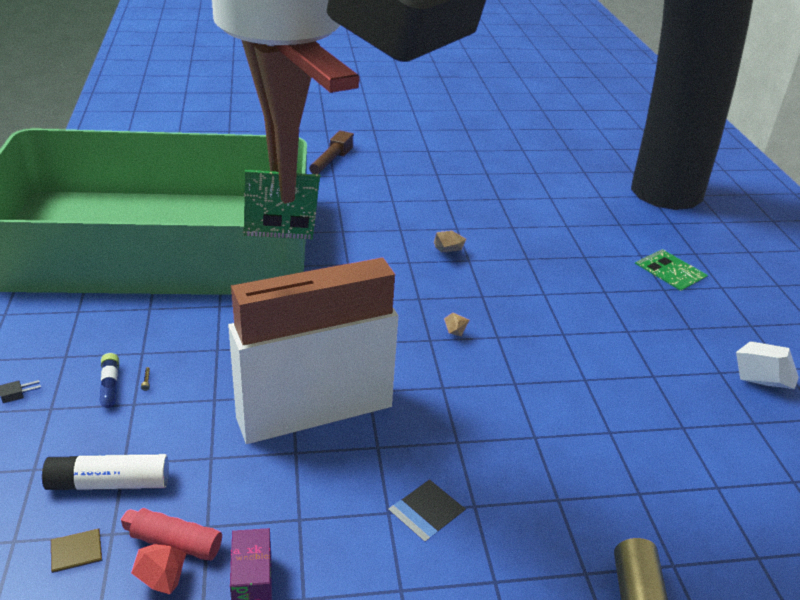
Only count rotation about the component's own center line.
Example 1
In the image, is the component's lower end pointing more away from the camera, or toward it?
Away

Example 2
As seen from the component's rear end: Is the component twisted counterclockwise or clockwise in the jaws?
Clockwise

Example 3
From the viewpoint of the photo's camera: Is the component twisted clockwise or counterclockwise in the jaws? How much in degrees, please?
Clockwise, 24.1 degrees
